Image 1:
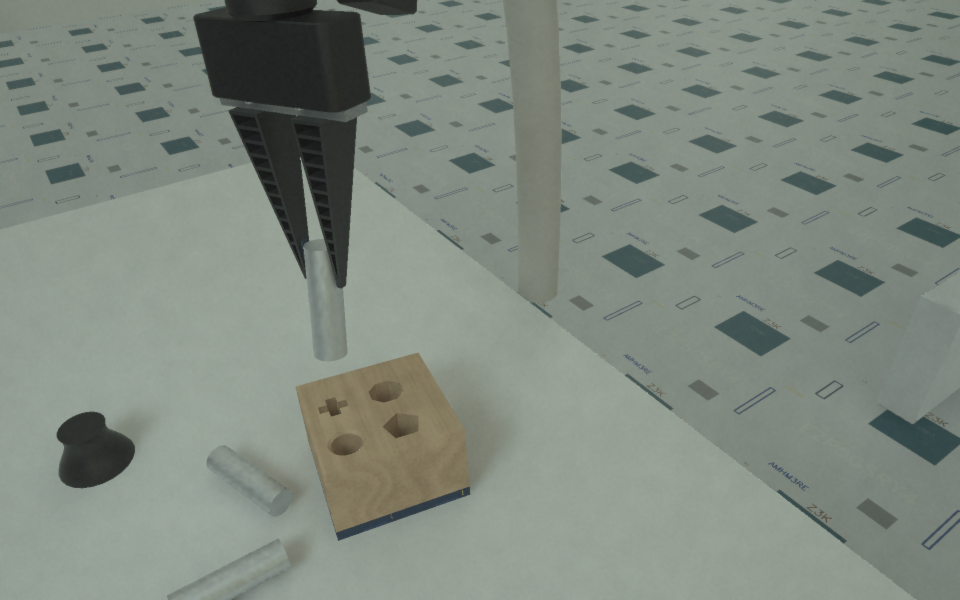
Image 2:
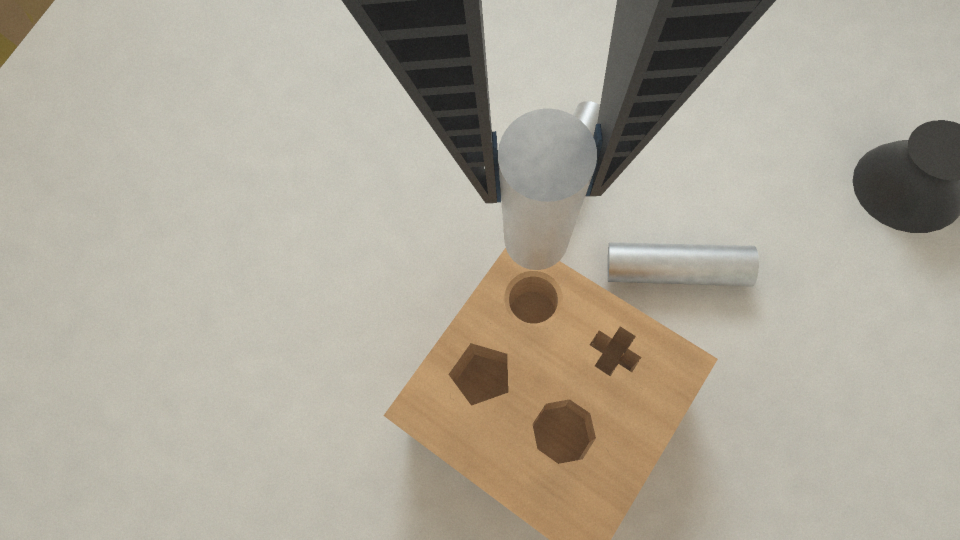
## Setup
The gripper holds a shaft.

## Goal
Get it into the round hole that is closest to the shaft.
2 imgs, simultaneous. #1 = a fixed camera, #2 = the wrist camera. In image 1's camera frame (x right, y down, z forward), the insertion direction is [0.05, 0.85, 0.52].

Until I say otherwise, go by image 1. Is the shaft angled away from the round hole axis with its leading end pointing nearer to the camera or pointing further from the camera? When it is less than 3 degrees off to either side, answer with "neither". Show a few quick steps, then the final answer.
Leading end at (330, 353)
50 mm back along its center line: (324, 279)
If it were straight, that would be at (316, 283)
The difference has a component of 3.6 px further from the camera
At about 0.81 px/mm, that's 3.6 / 0.81 = 4.4 mm
Its tail end leans asin(4.4 / 50) = 5° that way, so its leading end points nearer to the camera
Final answer: Nearer

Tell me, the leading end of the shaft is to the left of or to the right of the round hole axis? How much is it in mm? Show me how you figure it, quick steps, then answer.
Leading end at (330, 353), round hole at (346, 442)
Gap along the axis ≈ 73.2 mm
Pushed straight in, it lands at (348, 441)
Its miss has a component of 2.1 px to the right
Scale that way ≈ 1.52 px/mm
Offset = 2.1 / 1.52 = 1.4 mm
Final answer: Right, 1.4 mm
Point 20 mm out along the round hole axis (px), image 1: (341, 419)
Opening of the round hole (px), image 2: (533, 298)
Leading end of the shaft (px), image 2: (536, 238)
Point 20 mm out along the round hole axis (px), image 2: (534, 284)
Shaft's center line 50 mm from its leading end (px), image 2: (542, 188)
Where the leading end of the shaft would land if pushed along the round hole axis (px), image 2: (532, 301)

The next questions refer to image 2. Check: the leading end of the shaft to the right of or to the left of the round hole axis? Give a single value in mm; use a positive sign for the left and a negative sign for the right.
+0.4
